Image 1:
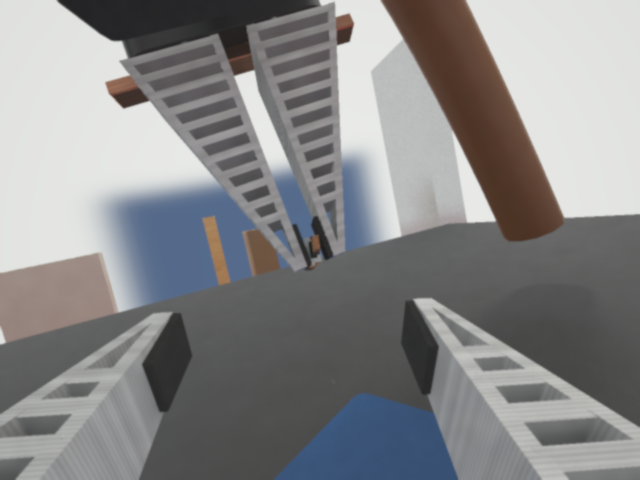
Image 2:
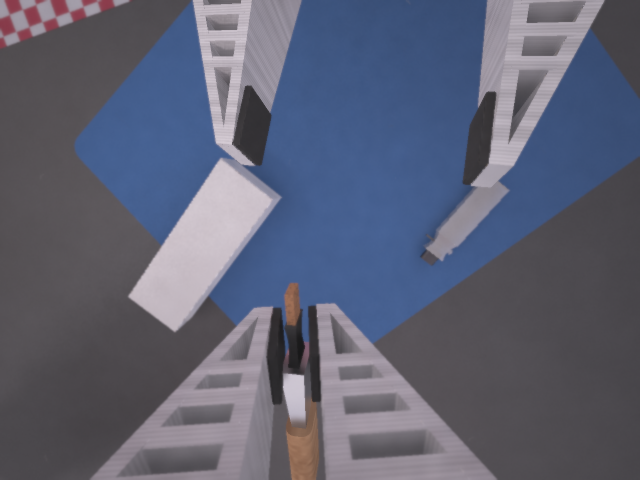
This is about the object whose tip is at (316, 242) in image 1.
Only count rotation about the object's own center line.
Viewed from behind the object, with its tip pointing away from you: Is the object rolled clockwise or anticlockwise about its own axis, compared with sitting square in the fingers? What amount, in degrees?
12 deg anticlockwise

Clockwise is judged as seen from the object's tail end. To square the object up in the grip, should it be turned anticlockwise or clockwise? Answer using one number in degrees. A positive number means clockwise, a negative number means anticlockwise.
12

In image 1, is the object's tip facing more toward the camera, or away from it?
Toward

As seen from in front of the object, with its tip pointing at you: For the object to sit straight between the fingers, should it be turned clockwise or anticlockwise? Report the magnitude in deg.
12 deg anticlockwise
